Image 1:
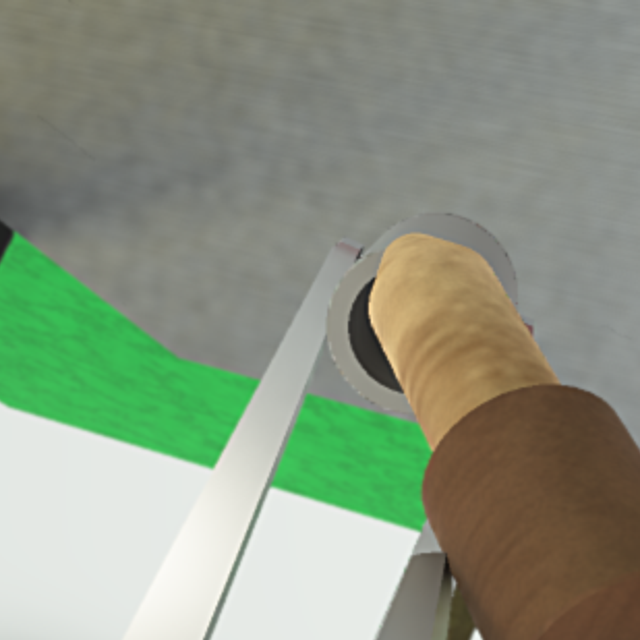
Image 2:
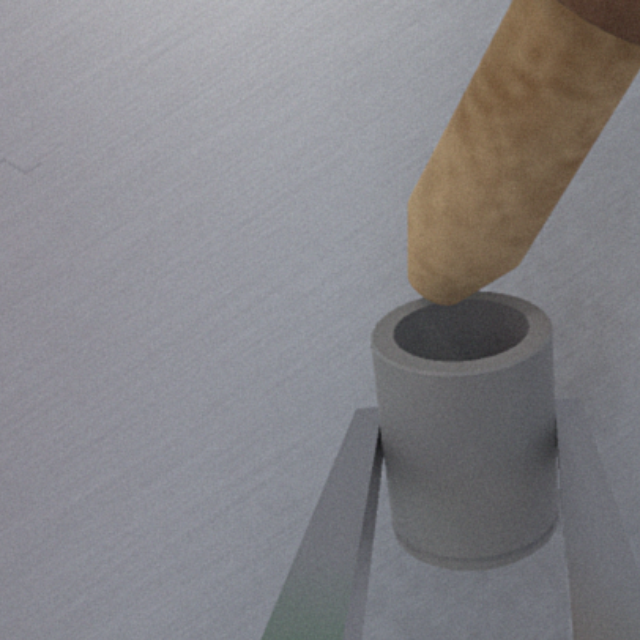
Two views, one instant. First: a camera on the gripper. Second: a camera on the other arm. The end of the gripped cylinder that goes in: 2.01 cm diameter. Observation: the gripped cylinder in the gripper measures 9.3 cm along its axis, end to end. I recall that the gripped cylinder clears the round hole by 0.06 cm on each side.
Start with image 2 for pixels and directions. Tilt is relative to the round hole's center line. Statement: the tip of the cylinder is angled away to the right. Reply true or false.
false
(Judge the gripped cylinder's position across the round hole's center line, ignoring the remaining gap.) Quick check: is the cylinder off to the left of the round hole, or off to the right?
It's off to the left.
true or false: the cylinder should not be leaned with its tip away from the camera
true
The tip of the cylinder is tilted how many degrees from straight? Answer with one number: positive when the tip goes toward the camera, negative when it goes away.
-14.2°
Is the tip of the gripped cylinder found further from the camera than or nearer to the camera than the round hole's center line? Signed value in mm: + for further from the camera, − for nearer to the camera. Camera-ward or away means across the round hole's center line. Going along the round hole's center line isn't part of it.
11
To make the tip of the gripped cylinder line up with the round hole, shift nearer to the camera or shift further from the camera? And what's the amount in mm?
nearer, 11 mm
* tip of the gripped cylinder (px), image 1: (412, 260)
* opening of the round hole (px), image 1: (414, 331)
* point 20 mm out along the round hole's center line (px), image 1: (396, 359)
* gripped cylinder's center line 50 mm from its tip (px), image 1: (513, 448)
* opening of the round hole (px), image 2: (461, 329)
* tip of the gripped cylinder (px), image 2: (434, 284)
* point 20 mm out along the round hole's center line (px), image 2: (451, 207)
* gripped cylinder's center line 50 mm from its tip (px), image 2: (583, 22)
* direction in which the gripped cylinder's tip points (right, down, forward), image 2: [-0.46, 0.68, 0.58]
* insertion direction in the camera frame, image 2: [0.04, 0.87, 0.49]
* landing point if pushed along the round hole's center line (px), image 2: (436, 299)
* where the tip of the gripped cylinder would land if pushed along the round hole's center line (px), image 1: (414, 257)
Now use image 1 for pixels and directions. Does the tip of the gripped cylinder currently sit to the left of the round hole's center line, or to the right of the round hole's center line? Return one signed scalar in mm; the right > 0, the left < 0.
1
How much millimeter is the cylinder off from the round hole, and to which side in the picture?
1 mm to the right
